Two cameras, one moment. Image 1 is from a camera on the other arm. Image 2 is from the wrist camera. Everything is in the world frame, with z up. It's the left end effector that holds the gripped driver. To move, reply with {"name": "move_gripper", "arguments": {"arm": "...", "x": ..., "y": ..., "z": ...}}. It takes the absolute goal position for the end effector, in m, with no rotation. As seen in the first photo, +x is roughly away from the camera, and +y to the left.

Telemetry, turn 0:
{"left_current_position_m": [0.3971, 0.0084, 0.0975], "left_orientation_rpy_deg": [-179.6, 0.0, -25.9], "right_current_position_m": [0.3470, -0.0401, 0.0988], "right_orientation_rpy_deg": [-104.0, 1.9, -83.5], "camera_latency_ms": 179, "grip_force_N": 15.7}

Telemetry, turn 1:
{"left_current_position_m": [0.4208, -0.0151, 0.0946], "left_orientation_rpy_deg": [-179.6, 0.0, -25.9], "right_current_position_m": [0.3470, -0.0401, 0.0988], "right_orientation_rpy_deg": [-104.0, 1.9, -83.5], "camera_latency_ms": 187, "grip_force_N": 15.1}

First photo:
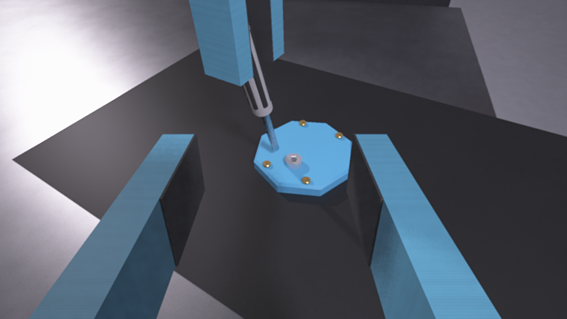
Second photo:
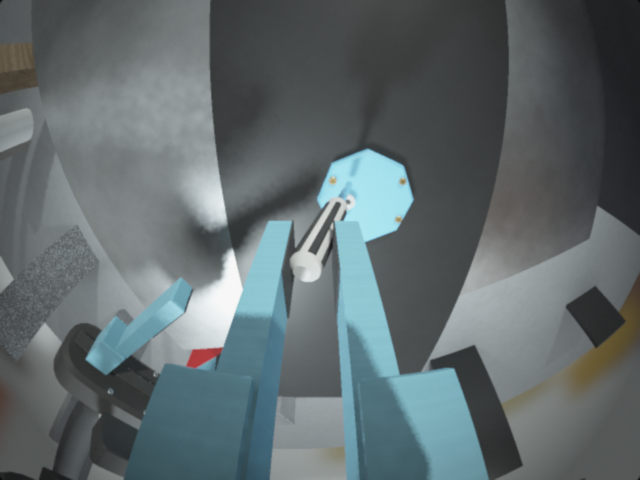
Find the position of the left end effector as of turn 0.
[0.3971, 0.0084, 0.0975]
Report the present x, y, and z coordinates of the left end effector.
[0.4208, -0.0151, 0.0946]
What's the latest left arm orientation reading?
[-179.6, 0.0, -25.9]
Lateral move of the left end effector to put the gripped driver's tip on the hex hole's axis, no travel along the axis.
{"name": "move_gripper", "arguments": {"arm": "left", "x": 0.4137, "y": -0.0288, "z": 0.0946}}
